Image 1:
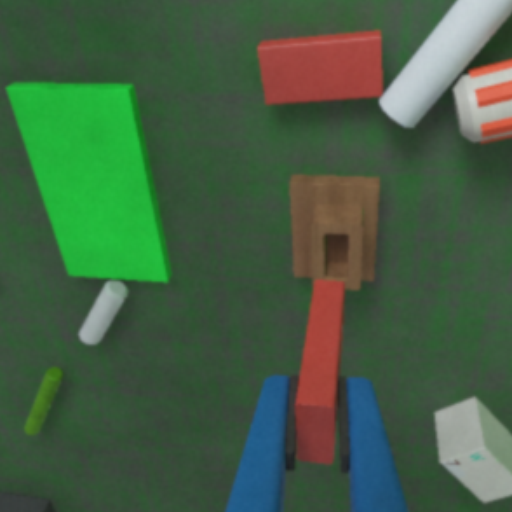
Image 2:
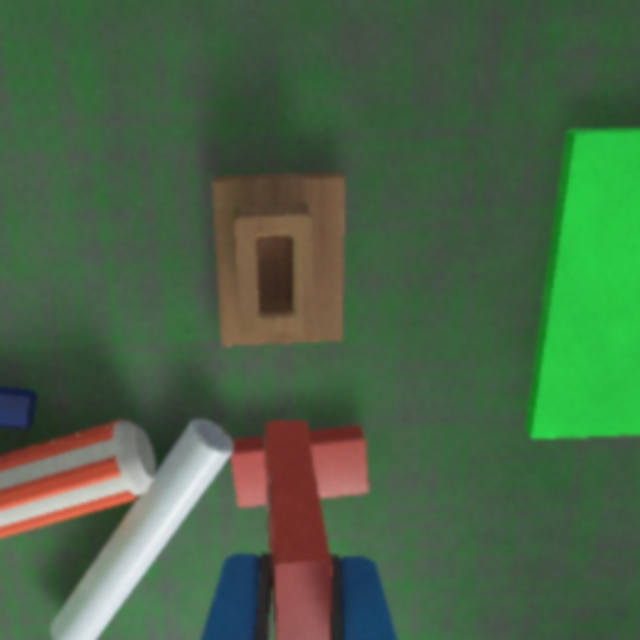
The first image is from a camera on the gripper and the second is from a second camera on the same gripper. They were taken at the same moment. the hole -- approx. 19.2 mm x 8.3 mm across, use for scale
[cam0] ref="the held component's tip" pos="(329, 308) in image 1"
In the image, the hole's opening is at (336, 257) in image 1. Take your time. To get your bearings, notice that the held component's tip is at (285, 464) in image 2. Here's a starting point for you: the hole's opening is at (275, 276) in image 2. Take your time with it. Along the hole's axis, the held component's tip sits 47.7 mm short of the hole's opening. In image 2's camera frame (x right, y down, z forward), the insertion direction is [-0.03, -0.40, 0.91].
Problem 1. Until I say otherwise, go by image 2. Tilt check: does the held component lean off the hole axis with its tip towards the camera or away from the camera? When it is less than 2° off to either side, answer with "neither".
neither
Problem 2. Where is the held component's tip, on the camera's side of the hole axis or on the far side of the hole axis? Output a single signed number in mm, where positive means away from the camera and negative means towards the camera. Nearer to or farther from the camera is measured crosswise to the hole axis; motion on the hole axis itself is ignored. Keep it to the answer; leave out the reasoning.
+19.5
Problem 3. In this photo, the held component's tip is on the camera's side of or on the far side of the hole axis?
Far side
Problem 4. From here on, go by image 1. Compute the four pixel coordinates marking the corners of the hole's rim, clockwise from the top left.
(324, 234), (349, 235), (347, 279), (324, 278)
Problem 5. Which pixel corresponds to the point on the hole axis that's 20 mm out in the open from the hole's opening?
(332, 295)
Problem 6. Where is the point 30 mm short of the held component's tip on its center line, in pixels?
(318, 405)
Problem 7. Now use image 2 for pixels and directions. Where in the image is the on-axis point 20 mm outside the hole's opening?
(280, 308)
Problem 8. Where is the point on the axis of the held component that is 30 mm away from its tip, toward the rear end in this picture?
(299, 579)
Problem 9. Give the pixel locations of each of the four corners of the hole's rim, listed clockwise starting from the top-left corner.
(256, 237), (292, 235), (293, 314), (258, 315)
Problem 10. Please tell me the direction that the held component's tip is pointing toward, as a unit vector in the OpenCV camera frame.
[-0.03, -0.40, 0.91]
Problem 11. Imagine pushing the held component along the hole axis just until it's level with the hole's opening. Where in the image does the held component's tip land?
(272, 354)
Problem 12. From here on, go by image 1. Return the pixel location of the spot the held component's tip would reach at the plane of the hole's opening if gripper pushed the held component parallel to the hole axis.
(340, 210)
